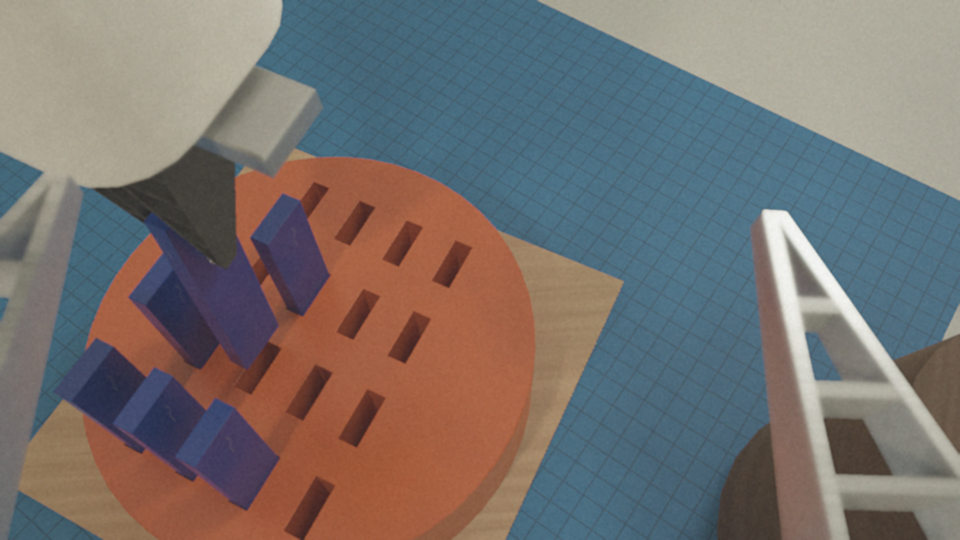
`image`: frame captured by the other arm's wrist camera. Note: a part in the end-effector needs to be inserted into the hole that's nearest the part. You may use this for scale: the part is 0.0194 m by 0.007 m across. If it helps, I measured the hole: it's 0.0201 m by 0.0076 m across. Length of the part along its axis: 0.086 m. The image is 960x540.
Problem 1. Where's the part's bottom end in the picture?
[255, 343]
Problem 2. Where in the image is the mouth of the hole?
[257, 367]
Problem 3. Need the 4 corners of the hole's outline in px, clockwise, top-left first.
[264, 340], [281, 348], [250, 394], [233, 386]
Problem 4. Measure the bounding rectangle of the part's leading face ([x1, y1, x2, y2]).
[231, 318, 279, 370]
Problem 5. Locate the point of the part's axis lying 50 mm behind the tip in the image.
[215, 270]
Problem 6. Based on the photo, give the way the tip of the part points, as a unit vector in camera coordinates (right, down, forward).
[0.00, 0.53, 0.85]
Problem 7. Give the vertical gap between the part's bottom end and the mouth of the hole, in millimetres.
10.8 mm
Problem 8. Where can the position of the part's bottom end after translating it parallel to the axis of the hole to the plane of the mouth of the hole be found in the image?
[263, 355]
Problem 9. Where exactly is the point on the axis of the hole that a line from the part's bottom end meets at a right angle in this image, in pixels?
[249, 355]
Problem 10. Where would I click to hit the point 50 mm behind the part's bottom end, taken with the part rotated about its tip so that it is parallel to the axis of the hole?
[210, 276]
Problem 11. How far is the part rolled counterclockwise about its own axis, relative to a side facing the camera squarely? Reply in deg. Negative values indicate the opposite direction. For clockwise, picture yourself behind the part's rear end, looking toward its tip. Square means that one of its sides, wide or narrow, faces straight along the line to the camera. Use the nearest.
31
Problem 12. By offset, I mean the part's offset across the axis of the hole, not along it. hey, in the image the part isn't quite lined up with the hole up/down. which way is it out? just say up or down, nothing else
up
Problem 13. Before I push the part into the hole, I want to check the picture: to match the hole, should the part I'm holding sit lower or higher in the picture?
lower
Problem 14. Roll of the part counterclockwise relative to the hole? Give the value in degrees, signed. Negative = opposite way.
-1
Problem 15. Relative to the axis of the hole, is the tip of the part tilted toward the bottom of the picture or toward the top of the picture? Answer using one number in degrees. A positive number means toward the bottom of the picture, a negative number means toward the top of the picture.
2
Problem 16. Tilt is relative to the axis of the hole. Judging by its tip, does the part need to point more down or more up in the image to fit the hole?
up
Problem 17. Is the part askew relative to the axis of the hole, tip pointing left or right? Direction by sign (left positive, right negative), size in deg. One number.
2
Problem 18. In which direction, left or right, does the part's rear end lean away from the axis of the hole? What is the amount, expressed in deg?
Right, 2°
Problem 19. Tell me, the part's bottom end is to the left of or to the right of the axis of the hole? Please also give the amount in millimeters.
Right, 1.5 mm
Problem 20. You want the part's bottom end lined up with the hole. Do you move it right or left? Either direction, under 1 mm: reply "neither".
Left
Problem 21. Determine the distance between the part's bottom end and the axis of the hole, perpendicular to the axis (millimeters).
4.7 mm
